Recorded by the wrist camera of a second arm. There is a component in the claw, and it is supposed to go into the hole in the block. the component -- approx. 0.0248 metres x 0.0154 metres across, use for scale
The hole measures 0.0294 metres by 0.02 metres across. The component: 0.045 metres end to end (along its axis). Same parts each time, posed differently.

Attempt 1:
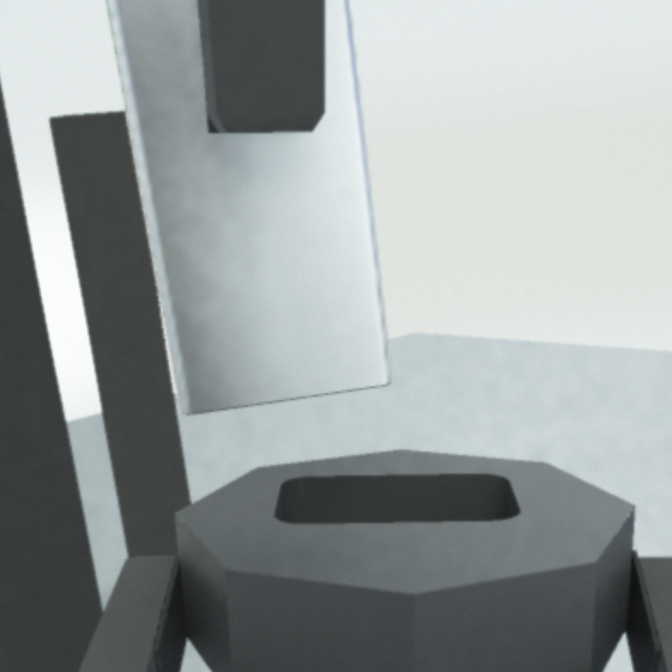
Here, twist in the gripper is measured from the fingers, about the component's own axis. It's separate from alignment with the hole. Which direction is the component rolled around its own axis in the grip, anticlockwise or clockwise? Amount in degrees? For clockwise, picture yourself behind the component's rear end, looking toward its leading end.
clockwise, 6°
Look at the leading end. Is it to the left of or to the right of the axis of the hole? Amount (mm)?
left, 13 mm
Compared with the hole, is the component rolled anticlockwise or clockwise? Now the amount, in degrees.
anticlockwise, 10°
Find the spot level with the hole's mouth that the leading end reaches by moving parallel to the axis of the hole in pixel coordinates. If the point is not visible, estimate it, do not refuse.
[287, 497]
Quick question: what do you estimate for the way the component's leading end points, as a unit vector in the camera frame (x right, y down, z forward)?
[0.10, 0.91, 0.40]
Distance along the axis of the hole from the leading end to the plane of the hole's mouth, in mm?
14 mm

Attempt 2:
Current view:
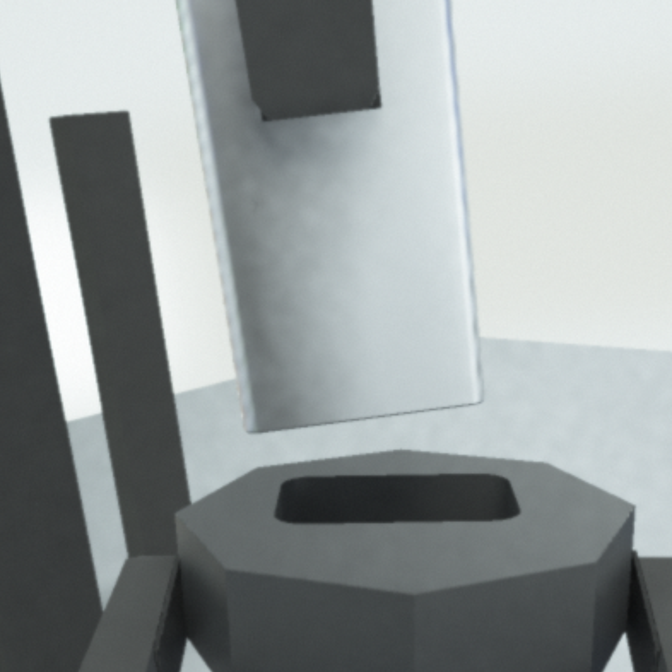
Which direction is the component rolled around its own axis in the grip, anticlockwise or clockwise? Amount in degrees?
anticlockwise, 6°
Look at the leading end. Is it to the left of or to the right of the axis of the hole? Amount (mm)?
left, 4 mm
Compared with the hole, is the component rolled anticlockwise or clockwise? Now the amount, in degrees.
anticlockwise, 5°
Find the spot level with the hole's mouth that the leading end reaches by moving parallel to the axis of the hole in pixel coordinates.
[363, 541]
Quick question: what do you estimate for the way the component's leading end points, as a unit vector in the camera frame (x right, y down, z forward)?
[0.10, 0.92, 0.38]
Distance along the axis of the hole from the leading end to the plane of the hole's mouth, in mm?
16 mm
